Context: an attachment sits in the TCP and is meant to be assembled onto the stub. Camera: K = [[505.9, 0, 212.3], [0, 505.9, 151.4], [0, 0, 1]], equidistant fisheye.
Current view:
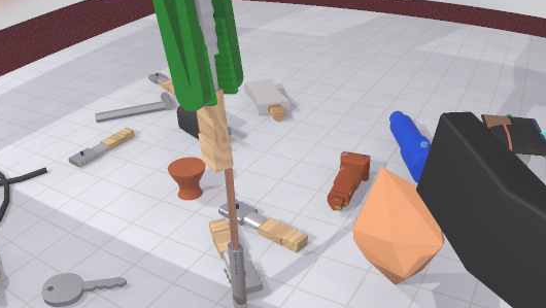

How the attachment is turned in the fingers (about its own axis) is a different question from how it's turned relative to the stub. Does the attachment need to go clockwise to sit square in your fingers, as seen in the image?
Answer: No
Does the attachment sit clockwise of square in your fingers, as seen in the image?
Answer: Yes
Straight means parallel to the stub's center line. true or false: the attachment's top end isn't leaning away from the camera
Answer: true
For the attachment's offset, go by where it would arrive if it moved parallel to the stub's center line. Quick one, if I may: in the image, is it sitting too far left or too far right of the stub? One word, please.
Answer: left
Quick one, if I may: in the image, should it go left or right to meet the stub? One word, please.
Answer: right
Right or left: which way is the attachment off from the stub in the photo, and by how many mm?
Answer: Left, 3.8 mm
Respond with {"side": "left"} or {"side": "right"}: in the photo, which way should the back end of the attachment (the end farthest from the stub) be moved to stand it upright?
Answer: {"side": "right"}
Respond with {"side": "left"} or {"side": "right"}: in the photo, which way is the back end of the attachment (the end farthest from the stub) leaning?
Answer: {"side": "left"}
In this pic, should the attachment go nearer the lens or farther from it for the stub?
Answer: Farther
